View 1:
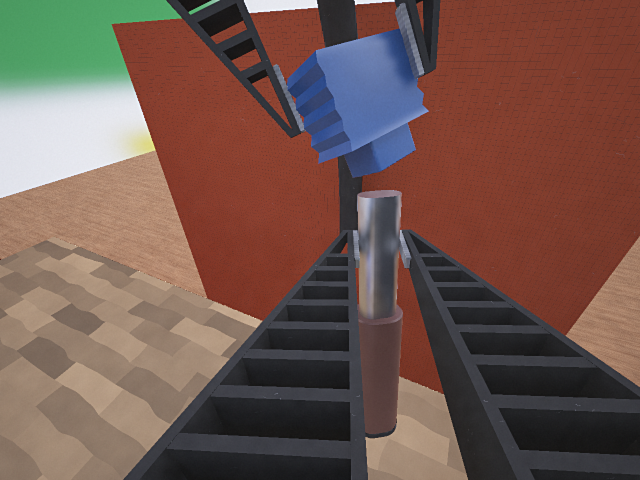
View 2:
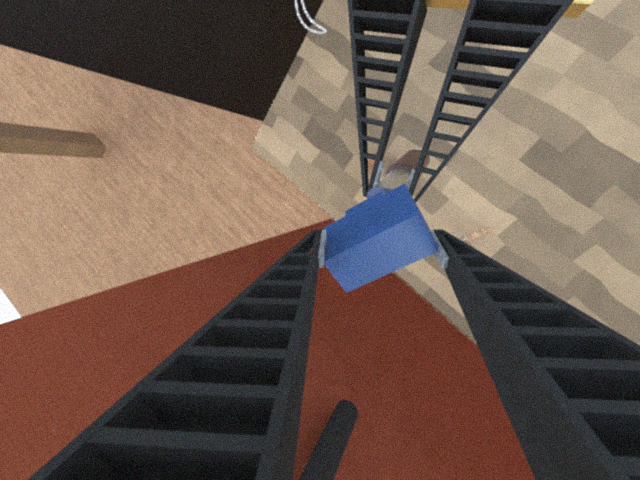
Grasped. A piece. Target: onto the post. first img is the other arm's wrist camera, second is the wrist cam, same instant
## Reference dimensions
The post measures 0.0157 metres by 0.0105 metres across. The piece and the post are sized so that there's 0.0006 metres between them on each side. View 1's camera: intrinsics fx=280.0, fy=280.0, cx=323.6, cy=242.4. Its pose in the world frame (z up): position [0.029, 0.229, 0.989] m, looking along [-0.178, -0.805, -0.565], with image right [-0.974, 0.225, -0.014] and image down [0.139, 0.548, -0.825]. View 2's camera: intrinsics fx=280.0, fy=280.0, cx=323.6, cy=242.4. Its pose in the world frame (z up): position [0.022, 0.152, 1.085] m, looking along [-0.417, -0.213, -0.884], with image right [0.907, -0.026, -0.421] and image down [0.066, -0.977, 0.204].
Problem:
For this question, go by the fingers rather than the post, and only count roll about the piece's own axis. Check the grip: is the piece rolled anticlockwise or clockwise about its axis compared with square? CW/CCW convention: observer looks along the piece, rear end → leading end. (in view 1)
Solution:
anticlockwise
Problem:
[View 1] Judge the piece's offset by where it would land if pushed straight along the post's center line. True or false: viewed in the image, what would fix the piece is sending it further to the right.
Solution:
False
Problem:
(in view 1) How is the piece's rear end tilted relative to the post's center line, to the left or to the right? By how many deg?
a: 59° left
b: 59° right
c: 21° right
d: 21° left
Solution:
d
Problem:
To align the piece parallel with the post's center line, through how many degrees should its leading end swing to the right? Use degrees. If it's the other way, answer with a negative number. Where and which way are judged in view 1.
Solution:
-21
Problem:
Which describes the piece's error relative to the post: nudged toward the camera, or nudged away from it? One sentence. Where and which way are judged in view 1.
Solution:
It's nudged away from the camera.
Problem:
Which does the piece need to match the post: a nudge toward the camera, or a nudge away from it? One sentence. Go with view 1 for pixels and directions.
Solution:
It needs a nudge toward the camera.
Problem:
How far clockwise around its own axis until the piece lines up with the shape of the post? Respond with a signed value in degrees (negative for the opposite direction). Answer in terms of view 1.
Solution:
31
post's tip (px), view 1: (379, 193)
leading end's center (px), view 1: (384, 164)
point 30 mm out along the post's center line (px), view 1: (381, 99)
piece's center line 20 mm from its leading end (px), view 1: (364, 108)
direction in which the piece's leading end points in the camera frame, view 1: [0.40, 0.86, 0.31]
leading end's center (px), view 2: (370, 213)
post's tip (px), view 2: (382, 198)
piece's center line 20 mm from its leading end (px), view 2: (374, 233)
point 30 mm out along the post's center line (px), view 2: (364, 218)
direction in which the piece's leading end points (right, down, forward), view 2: [0.07, -0.51, 0.86]
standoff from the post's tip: 0.0094 m
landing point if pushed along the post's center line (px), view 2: (375, 207)
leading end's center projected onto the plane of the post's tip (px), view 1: (383, 190)
